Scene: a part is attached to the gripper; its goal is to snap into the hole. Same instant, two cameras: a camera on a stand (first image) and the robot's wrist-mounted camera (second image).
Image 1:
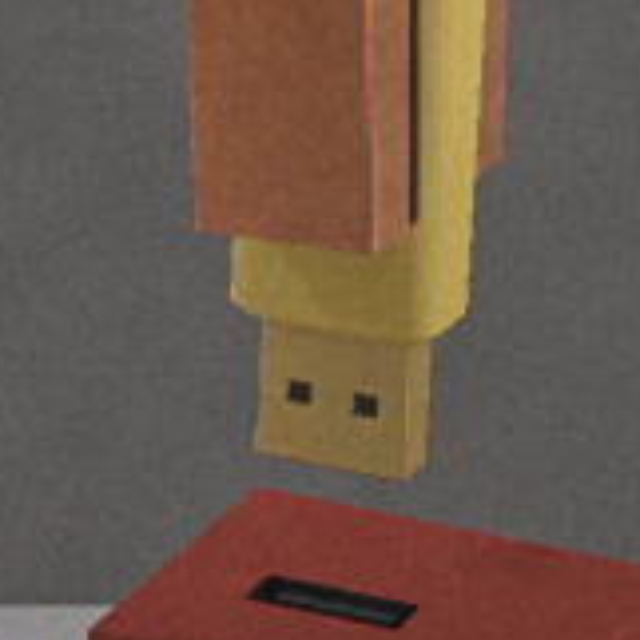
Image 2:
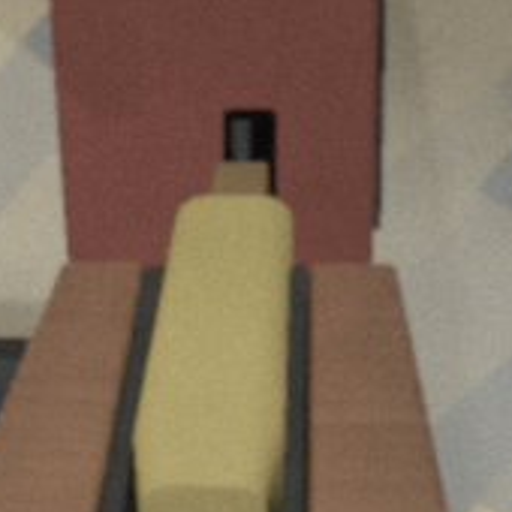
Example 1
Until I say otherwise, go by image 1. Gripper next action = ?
It's lined up and straight, so slide it straight in.
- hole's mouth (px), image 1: (332, 602)
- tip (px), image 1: (340, 459)
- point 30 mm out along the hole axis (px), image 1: (351, 233)
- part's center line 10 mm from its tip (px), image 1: (346, 335)
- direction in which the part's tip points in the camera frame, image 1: [-0.10, 0.93, 0.36]
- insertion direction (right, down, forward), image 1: [-0.10, 0.93, 0.36]
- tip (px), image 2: (242, 223)
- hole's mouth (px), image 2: (250, 170)
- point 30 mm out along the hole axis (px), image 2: (235, 322)
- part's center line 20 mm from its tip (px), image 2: (230, 333)
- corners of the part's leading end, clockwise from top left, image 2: (215, 161), (267, 161), (268, 283), (219, 283)
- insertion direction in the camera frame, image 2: [0.03, -0.48, 0.88]
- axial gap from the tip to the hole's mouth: 11.7 mm
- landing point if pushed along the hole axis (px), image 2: (248, 171)
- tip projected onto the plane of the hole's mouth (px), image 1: (332, 600)
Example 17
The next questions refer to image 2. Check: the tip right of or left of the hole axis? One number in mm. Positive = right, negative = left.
-0.2
